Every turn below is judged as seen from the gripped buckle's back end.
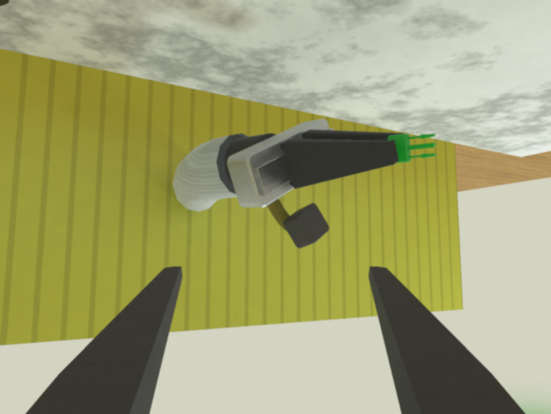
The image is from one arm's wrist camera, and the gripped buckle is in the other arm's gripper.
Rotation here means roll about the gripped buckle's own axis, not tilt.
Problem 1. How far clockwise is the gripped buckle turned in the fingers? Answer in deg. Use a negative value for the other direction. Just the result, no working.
-16

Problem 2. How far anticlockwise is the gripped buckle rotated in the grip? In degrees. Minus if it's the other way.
16

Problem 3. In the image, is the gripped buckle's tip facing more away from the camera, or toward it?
toward
